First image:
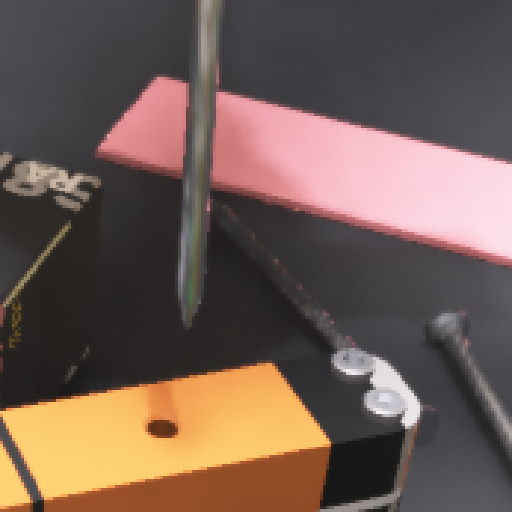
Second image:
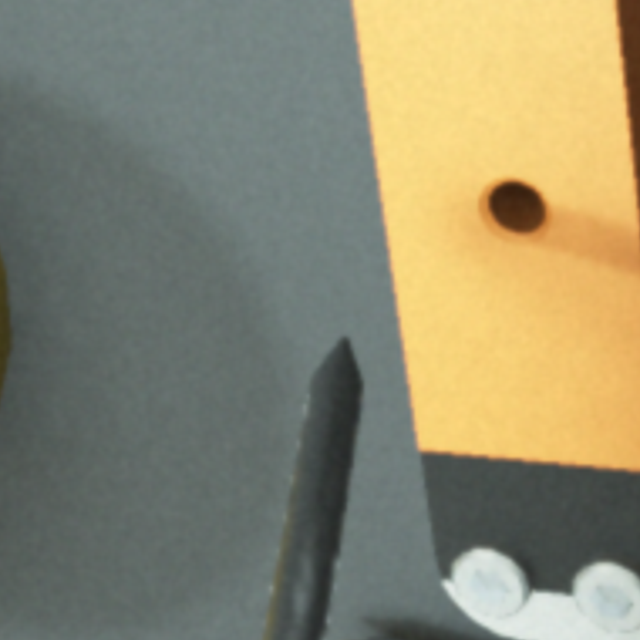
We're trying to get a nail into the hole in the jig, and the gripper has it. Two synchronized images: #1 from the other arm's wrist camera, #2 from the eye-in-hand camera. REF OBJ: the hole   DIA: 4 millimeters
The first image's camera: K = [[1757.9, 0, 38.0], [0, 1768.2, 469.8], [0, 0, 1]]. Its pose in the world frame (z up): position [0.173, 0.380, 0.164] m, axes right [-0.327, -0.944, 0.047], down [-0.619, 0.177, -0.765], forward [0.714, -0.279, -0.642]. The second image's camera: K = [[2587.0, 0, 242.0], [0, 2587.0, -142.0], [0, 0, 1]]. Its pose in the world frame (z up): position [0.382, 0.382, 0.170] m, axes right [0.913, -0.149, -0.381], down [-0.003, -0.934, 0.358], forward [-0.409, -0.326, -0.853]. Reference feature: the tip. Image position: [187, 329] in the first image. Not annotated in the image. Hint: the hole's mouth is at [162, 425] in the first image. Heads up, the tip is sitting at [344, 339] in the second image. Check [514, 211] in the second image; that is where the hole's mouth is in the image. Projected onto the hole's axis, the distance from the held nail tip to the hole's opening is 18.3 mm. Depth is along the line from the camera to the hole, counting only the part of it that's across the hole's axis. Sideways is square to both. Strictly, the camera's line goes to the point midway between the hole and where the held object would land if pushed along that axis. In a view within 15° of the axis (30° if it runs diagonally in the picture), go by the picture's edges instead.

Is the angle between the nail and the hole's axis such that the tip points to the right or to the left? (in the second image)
Left
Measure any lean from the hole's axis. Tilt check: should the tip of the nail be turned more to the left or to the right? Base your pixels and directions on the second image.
right
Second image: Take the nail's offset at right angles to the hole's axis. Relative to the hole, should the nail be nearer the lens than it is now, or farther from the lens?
Nearer
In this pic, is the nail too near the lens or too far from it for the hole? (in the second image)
Too far
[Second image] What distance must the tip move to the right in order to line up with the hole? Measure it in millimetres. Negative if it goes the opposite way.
+4.6
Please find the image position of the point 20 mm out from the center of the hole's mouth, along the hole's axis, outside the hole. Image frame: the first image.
[177, 292]
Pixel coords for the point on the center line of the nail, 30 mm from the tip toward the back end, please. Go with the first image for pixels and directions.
[204, 71]
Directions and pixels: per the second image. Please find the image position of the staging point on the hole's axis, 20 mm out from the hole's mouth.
[416, 371]
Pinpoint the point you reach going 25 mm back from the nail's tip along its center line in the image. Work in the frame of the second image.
[298, 618]
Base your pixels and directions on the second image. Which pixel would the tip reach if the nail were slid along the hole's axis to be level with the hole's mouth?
[440, 197]
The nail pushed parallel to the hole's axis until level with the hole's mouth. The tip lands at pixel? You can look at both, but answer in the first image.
[172, 451]
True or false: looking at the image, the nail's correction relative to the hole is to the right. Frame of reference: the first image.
False
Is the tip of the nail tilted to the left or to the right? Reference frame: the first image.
The tip is tilted to the right.
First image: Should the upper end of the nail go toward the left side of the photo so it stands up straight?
No
